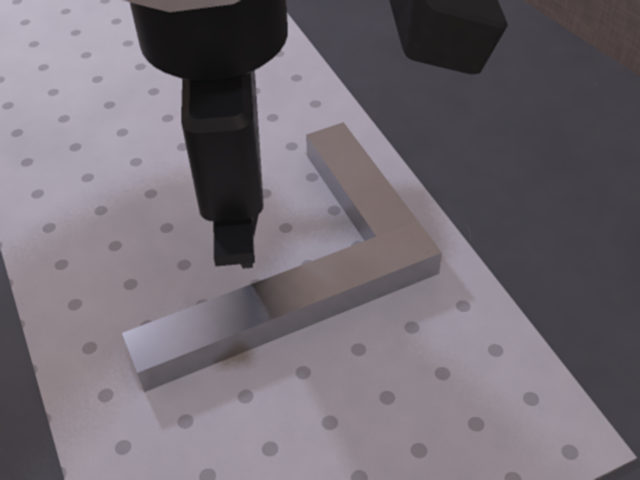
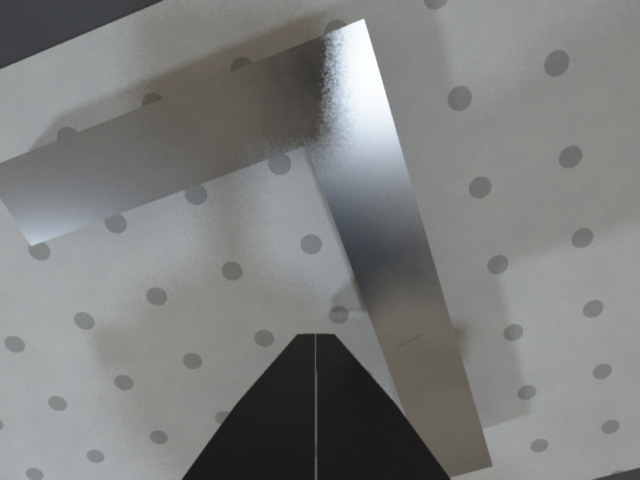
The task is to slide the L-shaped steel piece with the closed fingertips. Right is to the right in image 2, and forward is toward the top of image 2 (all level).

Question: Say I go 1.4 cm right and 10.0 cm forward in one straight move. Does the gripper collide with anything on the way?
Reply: Yes.
